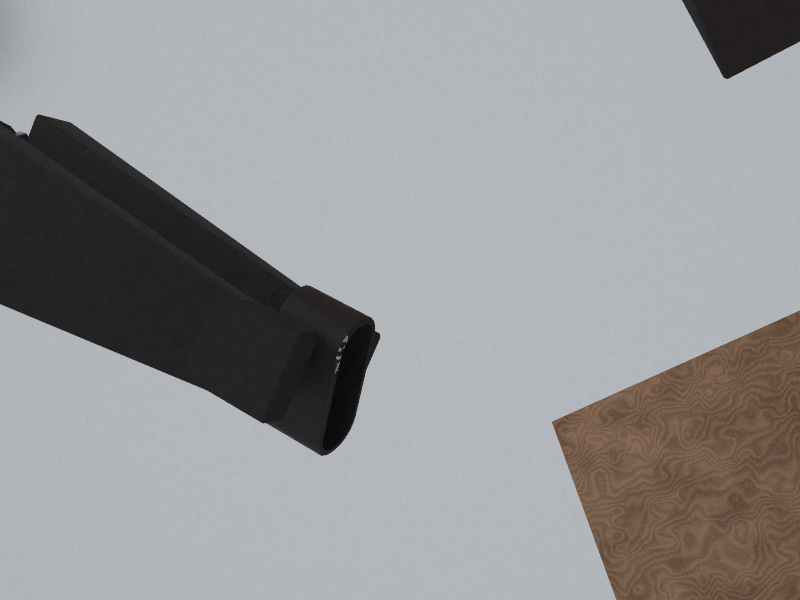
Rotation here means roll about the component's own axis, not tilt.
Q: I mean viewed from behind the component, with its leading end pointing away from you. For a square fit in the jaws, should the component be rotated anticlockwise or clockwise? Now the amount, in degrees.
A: Anticlockwise, 24 degrees
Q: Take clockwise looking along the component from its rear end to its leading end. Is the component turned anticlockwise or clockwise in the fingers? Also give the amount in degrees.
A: Clockwise, 24 degrees
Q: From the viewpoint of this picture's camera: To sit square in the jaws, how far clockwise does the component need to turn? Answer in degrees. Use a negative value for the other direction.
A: +24
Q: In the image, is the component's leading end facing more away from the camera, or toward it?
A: Toward
